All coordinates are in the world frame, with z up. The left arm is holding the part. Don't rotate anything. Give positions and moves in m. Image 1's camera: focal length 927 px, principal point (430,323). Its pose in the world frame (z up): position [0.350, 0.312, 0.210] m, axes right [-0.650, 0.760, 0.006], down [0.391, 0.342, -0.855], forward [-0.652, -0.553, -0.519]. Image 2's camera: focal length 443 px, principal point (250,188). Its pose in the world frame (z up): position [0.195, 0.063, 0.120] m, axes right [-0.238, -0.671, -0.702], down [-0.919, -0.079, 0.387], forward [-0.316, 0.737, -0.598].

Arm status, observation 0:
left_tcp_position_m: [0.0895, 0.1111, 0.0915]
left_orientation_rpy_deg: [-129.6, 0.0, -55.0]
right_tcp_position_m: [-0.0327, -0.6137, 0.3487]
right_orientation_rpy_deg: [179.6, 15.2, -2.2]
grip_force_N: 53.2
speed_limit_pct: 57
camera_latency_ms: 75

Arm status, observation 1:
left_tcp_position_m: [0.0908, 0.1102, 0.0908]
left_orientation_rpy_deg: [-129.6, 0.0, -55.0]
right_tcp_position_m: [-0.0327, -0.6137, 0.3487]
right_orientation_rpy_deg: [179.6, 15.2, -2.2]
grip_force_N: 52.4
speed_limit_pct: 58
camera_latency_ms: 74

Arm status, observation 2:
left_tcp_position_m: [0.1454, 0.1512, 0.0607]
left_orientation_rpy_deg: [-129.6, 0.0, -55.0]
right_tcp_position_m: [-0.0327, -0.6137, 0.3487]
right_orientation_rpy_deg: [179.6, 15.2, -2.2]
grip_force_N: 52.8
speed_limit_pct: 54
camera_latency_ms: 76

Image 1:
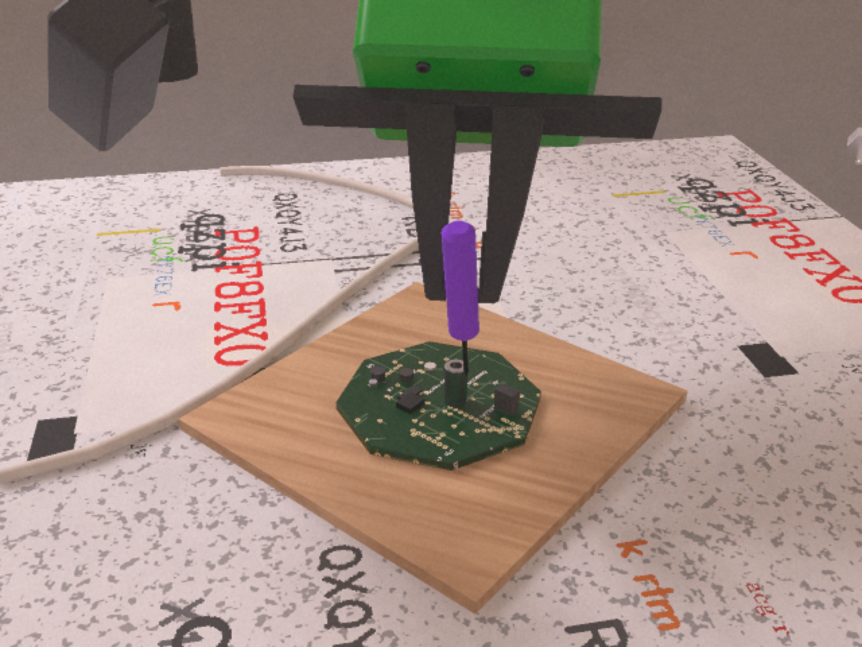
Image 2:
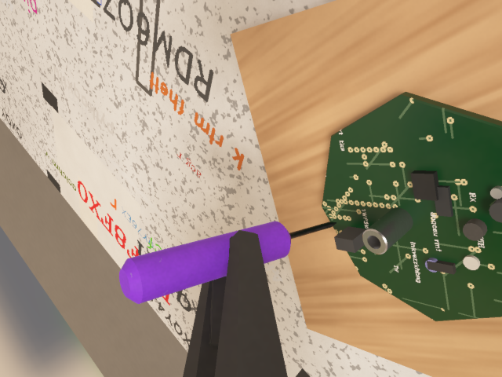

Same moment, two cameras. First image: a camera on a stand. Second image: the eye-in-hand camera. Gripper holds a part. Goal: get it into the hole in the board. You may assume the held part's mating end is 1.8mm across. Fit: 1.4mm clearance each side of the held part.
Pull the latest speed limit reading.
54%
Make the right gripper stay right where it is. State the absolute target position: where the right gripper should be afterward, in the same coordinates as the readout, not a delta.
[-0.0327, -0.6137, 0.3487]
